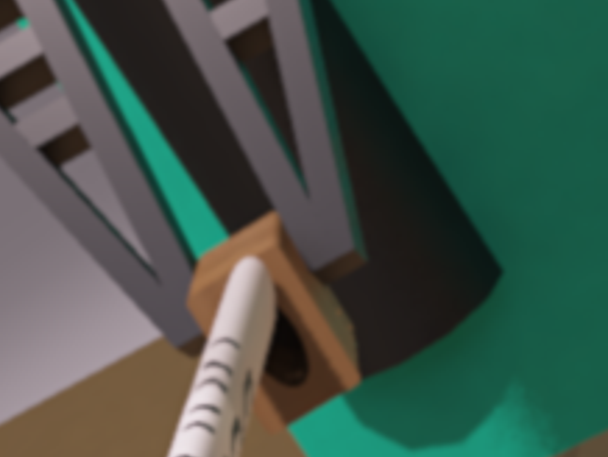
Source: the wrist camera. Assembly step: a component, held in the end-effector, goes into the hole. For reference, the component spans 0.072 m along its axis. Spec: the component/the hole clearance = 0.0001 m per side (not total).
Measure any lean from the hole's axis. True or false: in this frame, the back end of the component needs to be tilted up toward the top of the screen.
True

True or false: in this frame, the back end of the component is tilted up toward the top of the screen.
False

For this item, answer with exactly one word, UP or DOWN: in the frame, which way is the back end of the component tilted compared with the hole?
DOWN

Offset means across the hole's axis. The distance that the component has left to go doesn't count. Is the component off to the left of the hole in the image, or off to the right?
It's off to the left.

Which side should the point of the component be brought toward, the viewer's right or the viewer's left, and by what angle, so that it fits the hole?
The viewer's left, 4°

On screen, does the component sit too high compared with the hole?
Yes

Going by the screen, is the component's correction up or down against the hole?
The correction is down on the screen.

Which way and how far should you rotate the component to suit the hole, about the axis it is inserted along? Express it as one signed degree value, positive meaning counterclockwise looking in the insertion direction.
+34°
